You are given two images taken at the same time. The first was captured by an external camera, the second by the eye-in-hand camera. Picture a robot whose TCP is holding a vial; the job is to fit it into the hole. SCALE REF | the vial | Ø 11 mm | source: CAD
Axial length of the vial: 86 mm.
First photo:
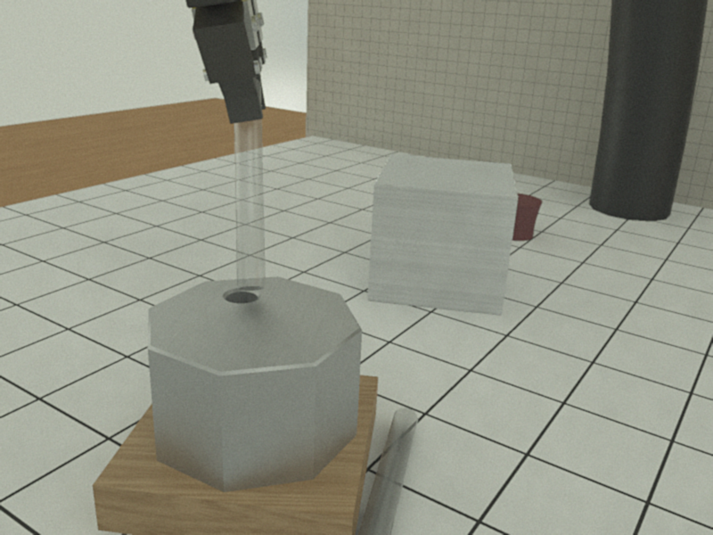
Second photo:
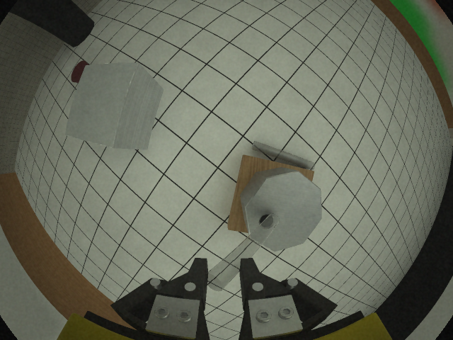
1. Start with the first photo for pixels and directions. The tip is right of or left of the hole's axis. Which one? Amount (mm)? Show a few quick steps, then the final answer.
Tip at (251, 288), hole at (241, 295)
Gap along the axis ≈ 5.1 mm
Pushed straight in, it lands at (251, 300)
Its miss has a component of 9.6 px right
Scale that way ≈ 2.58 px/mm
Offset = 9.6 / 2.58 = 3.7 mm
Final answer: 3.7 mm right

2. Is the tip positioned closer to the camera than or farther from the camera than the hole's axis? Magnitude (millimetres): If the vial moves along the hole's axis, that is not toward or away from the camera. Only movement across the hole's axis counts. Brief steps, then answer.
The first photo: tip at (251, 288), hole at (241, 295)
The second photo: tip at (273, 219), hole at (266, 221)
Let g be the gap along the axis, d the offset away from the first photo's camera, and s the offset to the right in the first photo
s ≈ 3.7 mm
In the first photo it looks 2.6 mm out along the axis: 0.91 g + 0.42 d = 2.6
In the second photo it looks 6.0 mm across the axis (right is positive): -0.87 d + 0.48 s = 6.0
Solving: g = 5.1 mm, d = -4.9 mm
Final answer: 4.9 mm closer

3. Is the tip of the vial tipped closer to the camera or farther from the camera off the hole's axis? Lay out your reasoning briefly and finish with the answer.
If it were straight, the vial would be seen about 66° from end-on
It's seen about 100° from end-on
Its tail end leans 100 - 66 = 34° farther from the camera, so its tip points closer to the camera
Final answer: Closer
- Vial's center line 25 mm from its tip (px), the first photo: (250, 225)
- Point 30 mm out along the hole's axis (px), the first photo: (240, 223)
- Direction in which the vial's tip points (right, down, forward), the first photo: [0.05, 0.98, -0.20]
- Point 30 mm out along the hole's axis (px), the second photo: (276, 236)
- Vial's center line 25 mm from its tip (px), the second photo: (263, 231)
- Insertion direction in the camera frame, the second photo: [-0.01, -0.09, 1.00]
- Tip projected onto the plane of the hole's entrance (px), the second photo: (272, 217)
